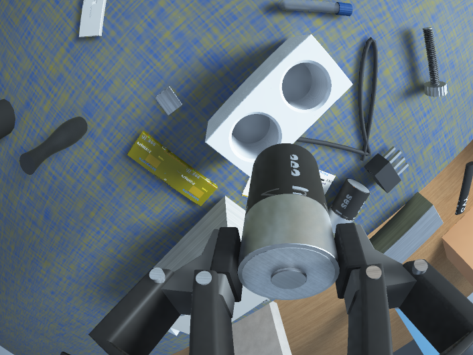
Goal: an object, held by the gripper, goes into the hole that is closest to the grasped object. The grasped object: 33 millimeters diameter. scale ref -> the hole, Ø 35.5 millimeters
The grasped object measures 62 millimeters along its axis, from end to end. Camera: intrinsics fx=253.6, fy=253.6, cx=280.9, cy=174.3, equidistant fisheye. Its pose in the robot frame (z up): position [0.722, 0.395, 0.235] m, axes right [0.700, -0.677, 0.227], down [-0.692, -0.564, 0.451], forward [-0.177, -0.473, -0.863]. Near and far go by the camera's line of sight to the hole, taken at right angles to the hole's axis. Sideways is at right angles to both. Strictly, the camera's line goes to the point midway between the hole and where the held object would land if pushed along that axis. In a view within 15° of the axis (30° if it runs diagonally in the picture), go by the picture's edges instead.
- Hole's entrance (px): (255, 138)
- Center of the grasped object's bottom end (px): (285, 172)
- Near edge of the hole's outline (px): (245, 117)
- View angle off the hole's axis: 20°
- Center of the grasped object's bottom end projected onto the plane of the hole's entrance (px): (263, 132)
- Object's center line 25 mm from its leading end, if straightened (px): (299, 198)

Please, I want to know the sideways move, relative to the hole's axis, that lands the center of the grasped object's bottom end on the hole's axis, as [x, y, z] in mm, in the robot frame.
[-6.8, 1.6, 0.0]

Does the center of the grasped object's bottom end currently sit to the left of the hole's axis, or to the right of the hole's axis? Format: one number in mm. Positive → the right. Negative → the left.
6.9

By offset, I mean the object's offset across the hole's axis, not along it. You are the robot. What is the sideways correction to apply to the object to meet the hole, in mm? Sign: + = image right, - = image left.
-6.9 mm

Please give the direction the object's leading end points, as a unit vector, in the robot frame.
[0.23, -0.08, -0.97]

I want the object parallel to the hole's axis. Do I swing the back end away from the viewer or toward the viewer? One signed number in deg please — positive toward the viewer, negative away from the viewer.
1

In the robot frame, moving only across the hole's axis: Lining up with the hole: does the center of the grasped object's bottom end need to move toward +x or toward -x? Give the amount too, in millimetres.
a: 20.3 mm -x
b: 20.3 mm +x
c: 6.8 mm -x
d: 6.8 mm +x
c

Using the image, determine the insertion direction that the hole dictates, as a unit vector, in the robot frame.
[0.00, 0.00, -1.00]

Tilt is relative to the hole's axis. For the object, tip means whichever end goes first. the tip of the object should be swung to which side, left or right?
left
